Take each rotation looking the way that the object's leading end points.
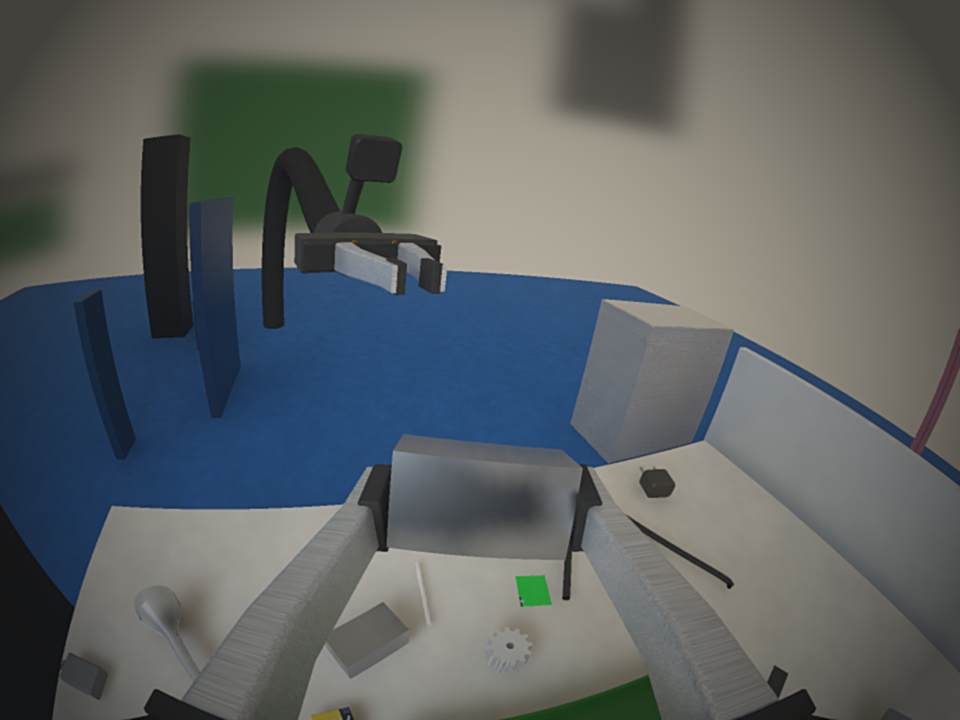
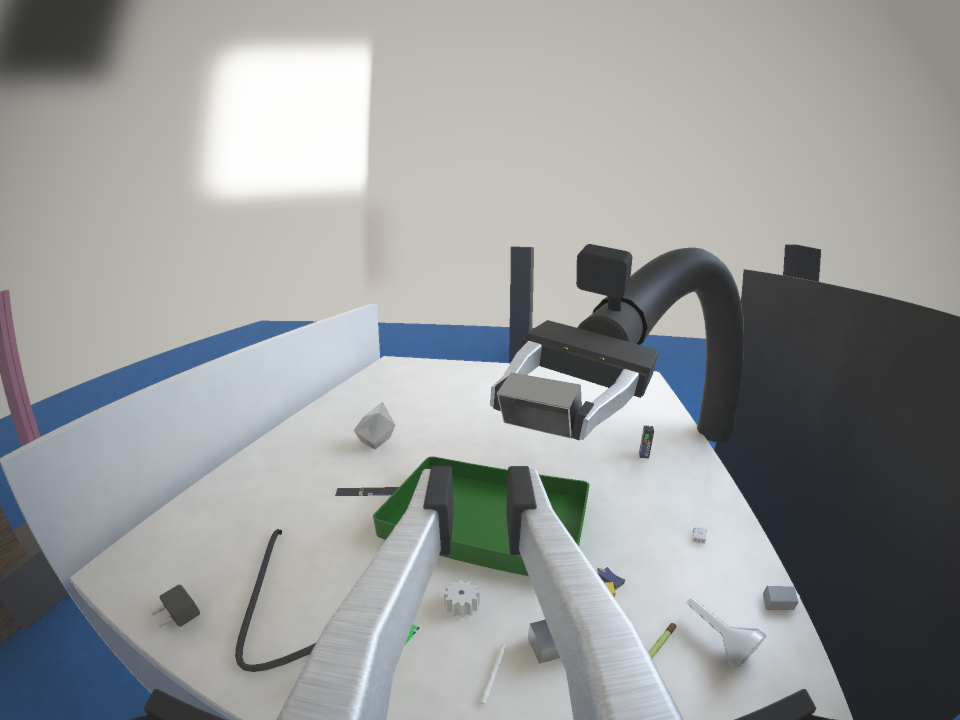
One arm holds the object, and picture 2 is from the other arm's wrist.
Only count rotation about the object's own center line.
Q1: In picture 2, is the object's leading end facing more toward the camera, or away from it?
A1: toward
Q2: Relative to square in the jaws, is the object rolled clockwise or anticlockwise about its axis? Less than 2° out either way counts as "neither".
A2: clockwise
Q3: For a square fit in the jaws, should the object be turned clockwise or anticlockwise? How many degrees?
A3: anticlockwise, 7°
